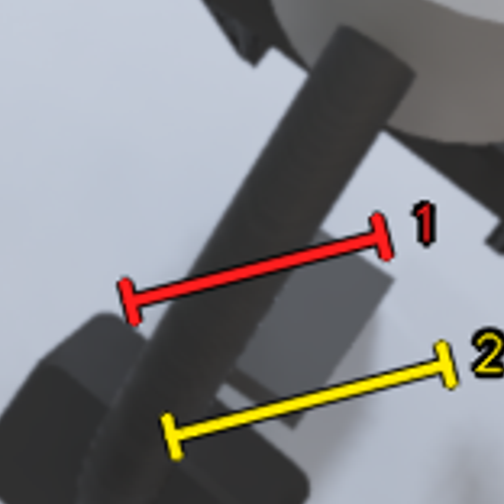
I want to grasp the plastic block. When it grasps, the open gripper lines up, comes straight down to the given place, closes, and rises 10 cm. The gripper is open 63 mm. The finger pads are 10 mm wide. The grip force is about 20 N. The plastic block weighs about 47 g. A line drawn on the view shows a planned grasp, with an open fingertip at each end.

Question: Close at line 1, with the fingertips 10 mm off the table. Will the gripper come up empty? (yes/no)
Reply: yes
